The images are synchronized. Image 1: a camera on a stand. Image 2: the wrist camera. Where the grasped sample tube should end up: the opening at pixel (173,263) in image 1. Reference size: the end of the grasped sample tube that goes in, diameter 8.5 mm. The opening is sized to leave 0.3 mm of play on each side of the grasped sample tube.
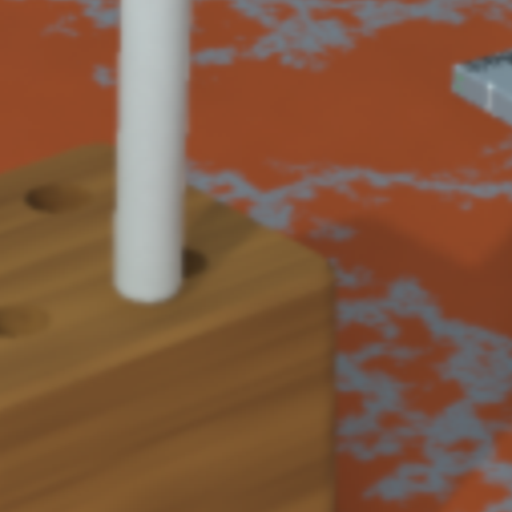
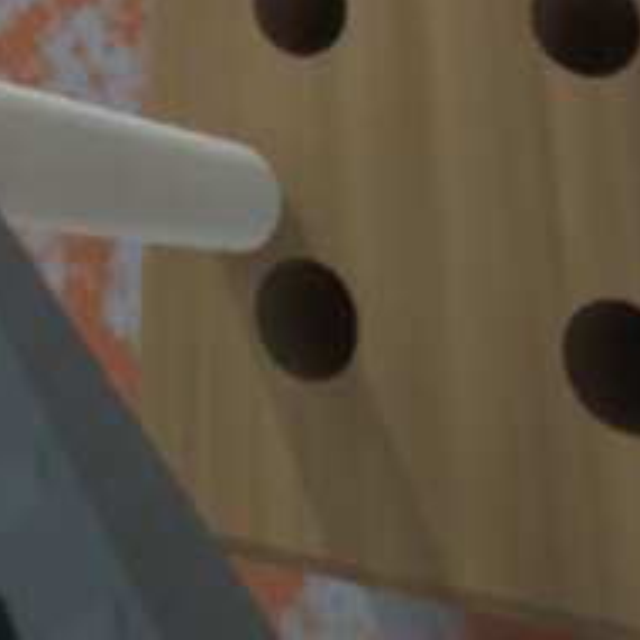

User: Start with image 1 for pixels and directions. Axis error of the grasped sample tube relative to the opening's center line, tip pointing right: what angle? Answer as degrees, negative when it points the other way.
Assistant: -2.8
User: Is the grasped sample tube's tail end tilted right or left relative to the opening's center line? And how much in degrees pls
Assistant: right, 2.8 deg
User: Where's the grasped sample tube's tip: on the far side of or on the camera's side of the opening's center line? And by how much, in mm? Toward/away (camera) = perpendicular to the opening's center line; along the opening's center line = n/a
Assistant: camera's side, 9.5 mm
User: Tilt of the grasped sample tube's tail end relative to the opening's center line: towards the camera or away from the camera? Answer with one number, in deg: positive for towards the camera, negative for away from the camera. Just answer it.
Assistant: 1.1
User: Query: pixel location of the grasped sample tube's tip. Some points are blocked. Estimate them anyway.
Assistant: (147, 287)
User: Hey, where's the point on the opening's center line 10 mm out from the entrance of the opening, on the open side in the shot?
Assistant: (171, 193)
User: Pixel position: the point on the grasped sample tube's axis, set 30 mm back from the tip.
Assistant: (154, 70)
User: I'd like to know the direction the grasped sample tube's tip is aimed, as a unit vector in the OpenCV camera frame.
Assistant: [-0.03, 0.85, 0.53]
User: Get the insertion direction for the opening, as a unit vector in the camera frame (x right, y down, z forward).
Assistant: [0.02, 0.86, 0.52]
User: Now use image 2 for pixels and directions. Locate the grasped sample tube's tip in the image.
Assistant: (237, 197)
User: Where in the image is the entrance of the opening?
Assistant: (306, 318)
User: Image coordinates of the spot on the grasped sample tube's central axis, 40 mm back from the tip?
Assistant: (44, 160)
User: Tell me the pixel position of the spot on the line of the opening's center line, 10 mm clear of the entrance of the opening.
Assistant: (273, 314)
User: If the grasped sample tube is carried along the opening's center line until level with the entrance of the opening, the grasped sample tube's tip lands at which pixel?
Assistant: (242, 199)
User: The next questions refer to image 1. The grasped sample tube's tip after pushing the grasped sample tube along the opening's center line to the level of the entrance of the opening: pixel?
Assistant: (147, 297)
